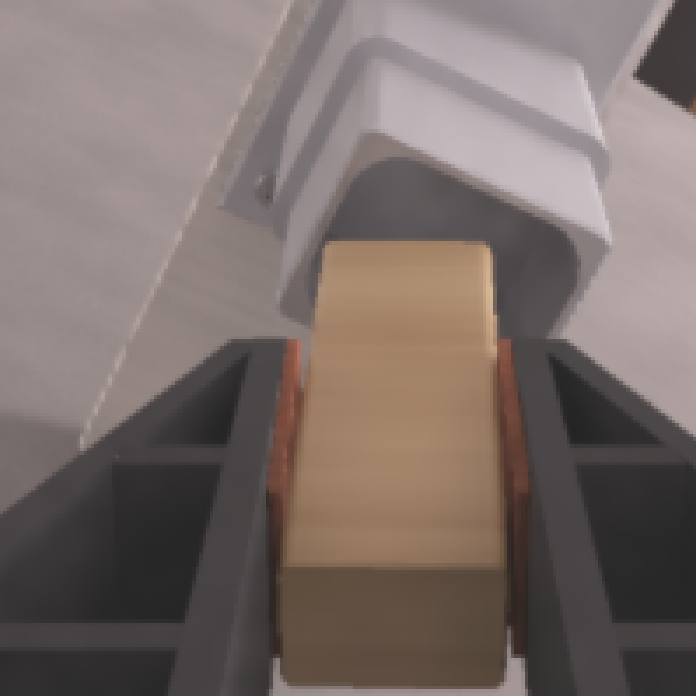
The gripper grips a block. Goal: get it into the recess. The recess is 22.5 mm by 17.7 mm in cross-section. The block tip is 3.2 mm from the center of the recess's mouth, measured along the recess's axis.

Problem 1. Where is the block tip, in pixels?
(407, 291)
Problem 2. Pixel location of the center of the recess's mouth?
(442, 276)
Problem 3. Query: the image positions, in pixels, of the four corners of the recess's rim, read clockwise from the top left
(372, 139), (599, 246), (508, 405), (287, 306)
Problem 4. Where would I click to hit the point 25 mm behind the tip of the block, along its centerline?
(401, 427)
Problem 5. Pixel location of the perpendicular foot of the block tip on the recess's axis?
(443, 289)
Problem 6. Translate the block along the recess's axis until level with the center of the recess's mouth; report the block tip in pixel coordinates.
(407, 277)
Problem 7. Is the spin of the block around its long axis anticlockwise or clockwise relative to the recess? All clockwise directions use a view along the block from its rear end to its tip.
Anticlockwise
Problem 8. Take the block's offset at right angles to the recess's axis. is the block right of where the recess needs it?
no
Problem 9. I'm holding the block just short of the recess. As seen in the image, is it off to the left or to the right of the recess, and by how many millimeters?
To the left, 3 mm
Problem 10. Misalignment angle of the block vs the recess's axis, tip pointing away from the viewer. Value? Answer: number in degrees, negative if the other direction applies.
-2
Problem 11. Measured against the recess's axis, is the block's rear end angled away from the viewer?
Yes
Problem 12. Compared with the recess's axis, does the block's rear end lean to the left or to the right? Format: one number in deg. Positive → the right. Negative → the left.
-1
